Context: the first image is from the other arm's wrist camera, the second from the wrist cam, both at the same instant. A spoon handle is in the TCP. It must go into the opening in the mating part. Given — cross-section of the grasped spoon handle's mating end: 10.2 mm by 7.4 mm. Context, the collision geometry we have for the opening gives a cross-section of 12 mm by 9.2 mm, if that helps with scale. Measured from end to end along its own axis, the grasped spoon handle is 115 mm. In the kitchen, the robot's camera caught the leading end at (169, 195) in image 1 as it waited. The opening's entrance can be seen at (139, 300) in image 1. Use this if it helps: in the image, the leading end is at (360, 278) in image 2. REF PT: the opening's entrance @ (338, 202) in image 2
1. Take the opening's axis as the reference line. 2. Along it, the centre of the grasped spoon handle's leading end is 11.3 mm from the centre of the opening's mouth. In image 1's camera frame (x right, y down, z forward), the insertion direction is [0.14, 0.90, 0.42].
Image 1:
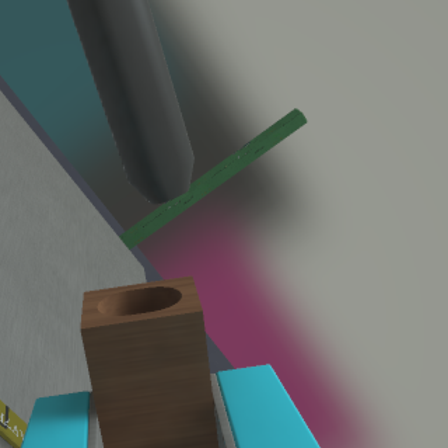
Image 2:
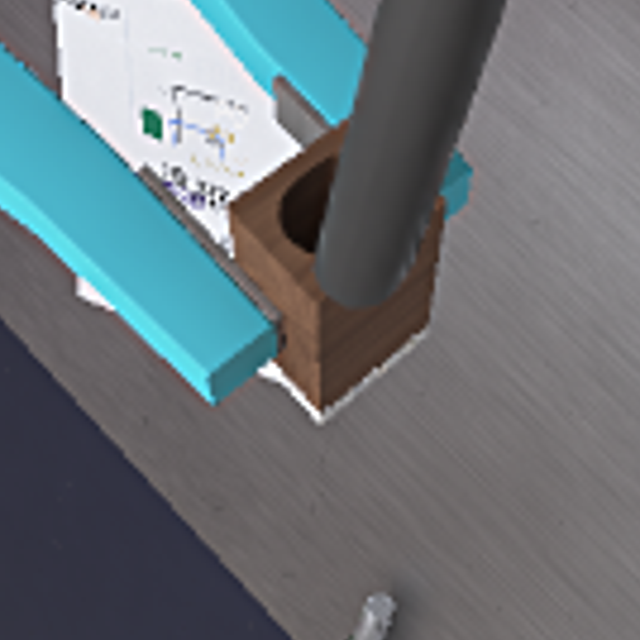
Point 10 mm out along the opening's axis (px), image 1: (128, 232)
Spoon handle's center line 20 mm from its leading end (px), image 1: (125, 56)
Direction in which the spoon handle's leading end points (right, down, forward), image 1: [0.31, 0.85, 0.41]
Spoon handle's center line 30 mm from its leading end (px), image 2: (421, 76)
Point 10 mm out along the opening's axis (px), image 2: (338, 157)
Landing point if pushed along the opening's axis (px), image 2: (358, 323)
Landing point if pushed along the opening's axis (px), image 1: (178, 268)
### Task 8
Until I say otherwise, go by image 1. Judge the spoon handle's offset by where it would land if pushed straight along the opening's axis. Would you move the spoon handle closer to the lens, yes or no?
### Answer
Yes
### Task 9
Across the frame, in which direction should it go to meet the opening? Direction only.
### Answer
left
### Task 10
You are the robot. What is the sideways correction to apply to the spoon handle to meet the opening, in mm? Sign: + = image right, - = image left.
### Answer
-6 mm
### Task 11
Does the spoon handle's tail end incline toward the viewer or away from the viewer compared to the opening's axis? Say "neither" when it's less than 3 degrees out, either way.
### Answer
neither
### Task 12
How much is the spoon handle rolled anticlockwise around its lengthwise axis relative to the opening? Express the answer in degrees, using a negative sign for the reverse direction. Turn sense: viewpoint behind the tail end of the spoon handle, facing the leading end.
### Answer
20
